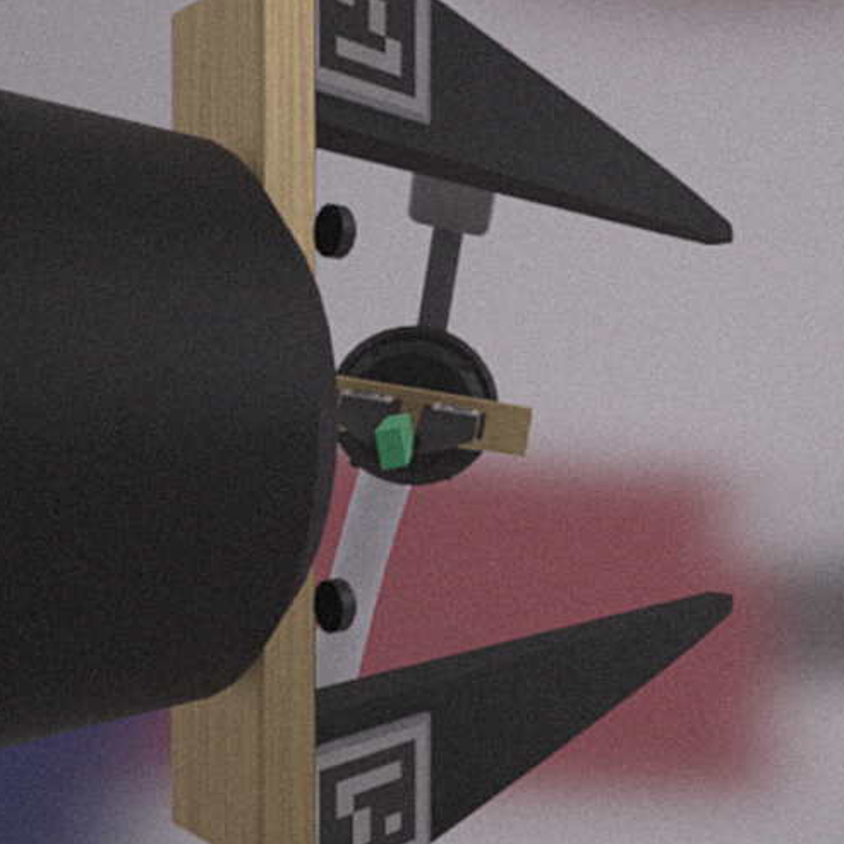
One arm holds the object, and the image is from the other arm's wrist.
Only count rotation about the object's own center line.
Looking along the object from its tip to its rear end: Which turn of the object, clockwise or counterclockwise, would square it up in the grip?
Clockwise

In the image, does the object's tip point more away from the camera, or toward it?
Toward

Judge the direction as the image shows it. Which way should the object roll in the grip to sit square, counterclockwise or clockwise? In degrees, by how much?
Clockwise, 19 deg
